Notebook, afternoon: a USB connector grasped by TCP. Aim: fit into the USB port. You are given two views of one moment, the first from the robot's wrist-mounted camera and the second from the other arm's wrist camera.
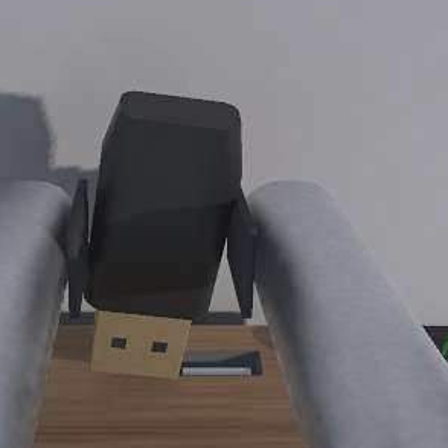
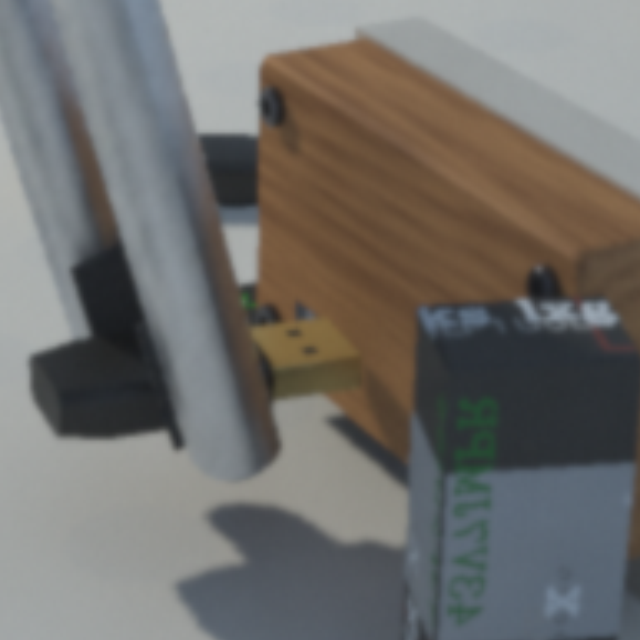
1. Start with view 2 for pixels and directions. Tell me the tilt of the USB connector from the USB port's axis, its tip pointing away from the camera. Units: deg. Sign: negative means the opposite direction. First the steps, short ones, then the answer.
If it were straight, the USB connector would be seen about 63° from end-on
It's seen about 70° from end-on
Its tail end leans 70 - 63 = 7° farther from the camera, so its tip points closer to the camera
Answer: -7

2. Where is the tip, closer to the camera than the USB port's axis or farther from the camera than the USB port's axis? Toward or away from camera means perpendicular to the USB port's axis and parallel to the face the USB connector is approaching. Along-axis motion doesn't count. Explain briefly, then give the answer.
View 2: tip at [344, 352], USB port at [318, 335]
View 1: tip at [133, 363], USB port at [216, 362]
Let g be the gap along the axis, d the offset away from view 2's camera, and s the offset downward in view 2
s ≈ 2.8 mm
In view 2 it looks -2.7 mm out along the axis: 0.89 g + 0.45 d = -2.7
In view 1 it looks -11.2 mm across the axis (right is positive): 0.81 d - 0.58 s = -11.2
Solving: g = 2.9 mm, d = -11.8 mm
Answer: closer

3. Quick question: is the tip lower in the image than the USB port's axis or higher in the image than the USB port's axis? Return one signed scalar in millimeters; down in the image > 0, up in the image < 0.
2.8
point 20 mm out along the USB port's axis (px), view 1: [225, 248]
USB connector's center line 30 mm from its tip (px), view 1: [168, 177]
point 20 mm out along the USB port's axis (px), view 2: [179, 366]
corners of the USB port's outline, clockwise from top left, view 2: [295, 298], [343, 336], [342, 372], [294, 334]
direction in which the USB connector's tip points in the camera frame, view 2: [0.93, -0.18, 0.32]
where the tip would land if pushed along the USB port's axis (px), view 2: [364, 347]
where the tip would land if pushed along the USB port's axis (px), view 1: [133, 379]

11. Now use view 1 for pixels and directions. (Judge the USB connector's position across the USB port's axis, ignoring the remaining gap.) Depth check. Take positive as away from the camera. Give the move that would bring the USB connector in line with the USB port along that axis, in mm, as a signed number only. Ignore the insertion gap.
+3.8

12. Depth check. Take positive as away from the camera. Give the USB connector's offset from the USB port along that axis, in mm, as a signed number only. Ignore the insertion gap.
-3.8
